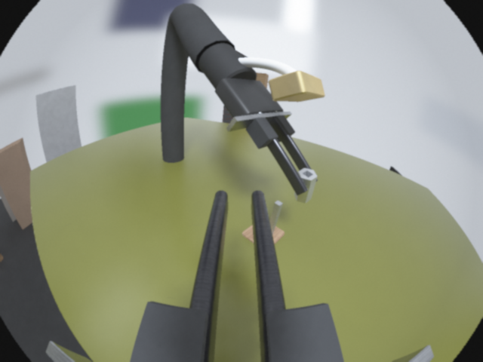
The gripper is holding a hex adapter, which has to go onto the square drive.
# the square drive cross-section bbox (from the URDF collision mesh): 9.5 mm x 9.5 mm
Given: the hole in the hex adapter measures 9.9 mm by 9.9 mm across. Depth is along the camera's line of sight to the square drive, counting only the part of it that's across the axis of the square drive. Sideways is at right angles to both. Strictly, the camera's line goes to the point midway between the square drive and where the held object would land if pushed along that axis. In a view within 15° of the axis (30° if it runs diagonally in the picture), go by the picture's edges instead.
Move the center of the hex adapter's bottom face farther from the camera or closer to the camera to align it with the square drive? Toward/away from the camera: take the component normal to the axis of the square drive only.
Farther
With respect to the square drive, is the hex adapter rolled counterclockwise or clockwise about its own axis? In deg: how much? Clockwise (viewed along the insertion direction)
Can't tell exactly from this view: probably between 25 degrees clockwise and 4 degrees counterclockwise. A closer look or another angle would help.
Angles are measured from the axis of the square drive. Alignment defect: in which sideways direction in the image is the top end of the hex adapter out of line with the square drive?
Left
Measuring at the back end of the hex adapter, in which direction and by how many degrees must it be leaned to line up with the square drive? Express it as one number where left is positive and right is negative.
-5°
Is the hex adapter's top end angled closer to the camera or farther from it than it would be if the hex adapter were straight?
It's angled closer to the camera.
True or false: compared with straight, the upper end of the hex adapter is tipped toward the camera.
True
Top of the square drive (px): [278, 203]
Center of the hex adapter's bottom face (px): [302, 197]
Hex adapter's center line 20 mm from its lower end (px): [305, 186]
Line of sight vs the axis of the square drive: 57 degrees
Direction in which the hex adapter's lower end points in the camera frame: [0.08, 0.73, 0.68]
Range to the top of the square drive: 25.4 cm
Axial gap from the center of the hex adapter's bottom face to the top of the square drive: 26.6 mm
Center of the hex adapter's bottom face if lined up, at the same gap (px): [282, 187]
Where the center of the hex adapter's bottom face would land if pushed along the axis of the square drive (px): [296, 212]
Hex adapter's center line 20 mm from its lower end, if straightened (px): [306, 184]
